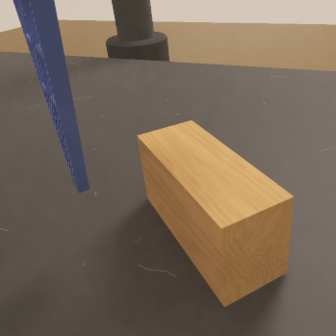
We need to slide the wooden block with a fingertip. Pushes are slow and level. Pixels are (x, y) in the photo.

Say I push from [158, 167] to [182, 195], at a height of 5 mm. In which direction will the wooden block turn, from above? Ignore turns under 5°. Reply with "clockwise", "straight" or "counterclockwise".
straight
